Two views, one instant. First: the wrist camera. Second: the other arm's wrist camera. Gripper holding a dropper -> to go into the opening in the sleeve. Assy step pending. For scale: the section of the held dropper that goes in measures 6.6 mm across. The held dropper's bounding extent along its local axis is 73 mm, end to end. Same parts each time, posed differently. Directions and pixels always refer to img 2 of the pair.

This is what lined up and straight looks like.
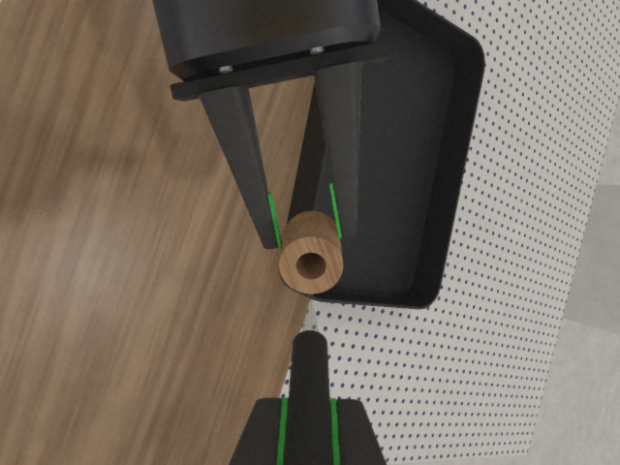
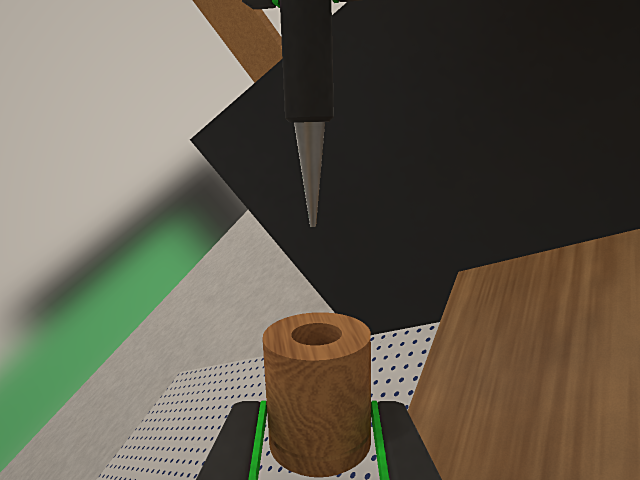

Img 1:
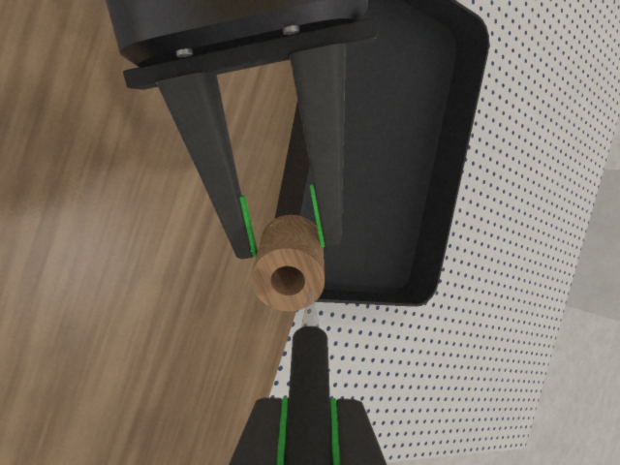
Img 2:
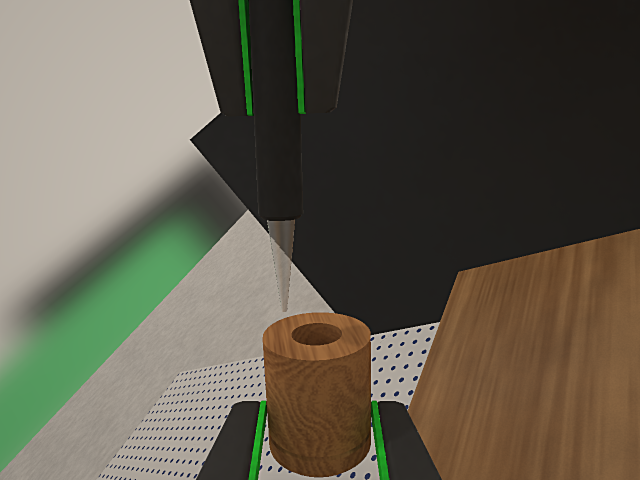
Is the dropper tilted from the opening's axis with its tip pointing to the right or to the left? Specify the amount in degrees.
Left, 1°
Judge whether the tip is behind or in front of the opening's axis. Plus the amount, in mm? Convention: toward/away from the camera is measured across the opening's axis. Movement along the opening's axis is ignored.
Behind, 3 mm
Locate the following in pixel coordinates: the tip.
(284, 311)
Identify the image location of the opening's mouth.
(316, 333)
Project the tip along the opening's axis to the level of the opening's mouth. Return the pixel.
(285, 329)
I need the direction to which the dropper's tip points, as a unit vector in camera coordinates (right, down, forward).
[0.02, 0.98, 0.19]

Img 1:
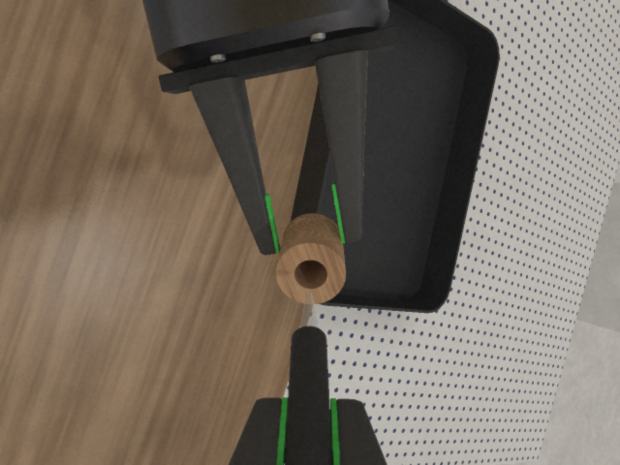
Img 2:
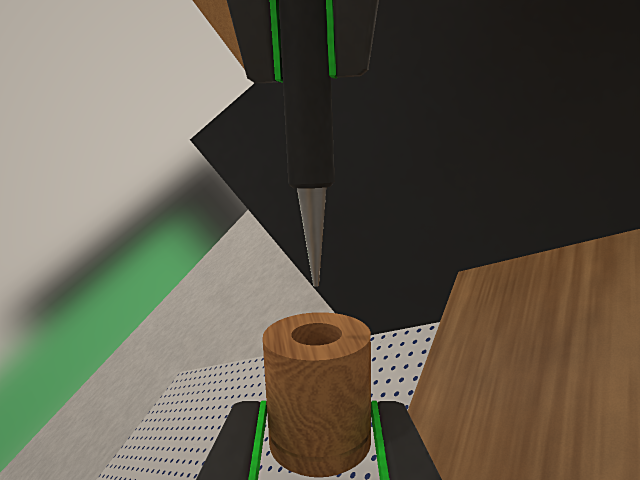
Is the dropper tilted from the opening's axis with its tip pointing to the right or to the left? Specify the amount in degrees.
Right, 1°
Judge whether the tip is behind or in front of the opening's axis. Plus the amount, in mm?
0 mm
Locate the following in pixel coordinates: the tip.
(316, 285)
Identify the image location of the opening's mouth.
(316, 333)
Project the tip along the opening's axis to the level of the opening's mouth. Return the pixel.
(317, 333)
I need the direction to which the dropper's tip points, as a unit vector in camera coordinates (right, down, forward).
[0.04, 0.99, 0.15]

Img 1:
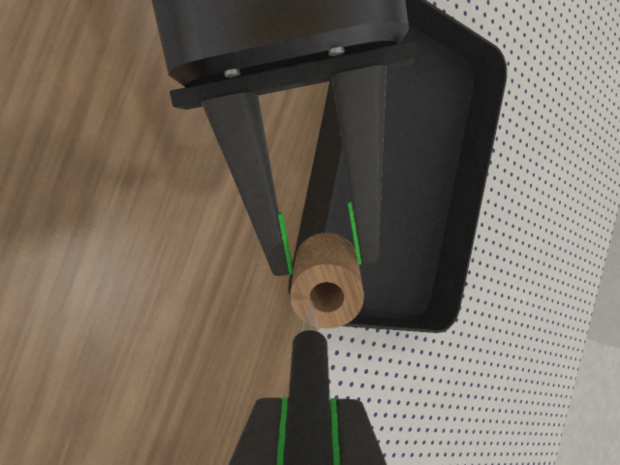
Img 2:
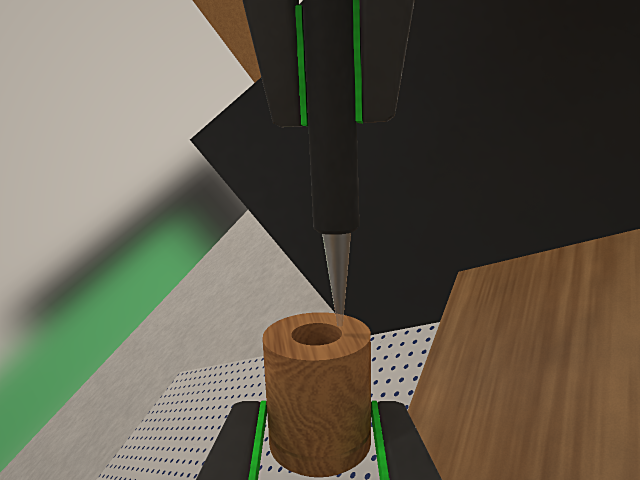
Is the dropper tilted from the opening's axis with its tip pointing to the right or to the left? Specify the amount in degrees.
Right, 1°
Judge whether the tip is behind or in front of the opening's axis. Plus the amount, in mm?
In front, 1 mm
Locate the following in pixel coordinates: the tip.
(340, 325)
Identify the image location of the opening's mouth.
(316, 333)
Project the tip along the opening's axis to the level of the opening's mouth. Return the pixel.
(340, 334)
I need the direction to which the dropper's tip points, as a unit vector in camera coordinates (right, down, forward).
[0.04, 0.98, 0.20]
